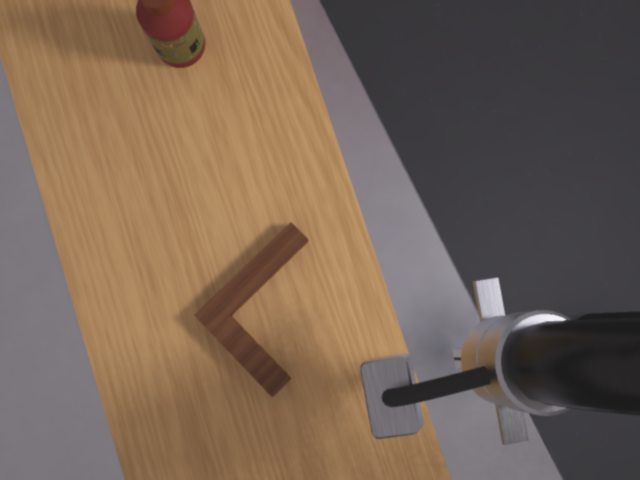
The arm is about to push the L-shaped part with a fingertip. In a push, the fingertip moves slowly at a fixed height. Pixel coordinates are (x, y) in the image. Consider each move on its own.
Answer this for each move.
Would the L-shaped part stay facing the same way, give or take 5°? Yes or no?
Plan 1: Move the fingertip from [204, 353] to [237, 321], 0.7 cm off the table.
Yes
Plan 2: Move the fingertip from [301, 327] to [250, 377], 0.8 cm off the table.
No
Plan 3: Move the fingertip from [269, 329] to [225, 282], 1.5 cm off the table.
Yes
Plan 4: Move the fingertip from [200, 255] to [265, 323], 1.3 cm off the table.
Yes
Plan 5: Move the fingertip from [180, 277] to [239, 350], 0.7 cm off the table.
No
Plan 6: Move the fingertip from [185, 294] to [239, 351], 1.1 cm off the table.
No
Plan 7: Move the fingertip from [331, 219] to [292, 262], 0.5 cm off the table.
Yes
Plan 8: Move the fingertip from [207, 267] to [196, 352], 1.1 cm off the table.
No
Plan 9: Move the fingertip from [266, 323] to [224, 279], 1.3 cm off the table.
Yes
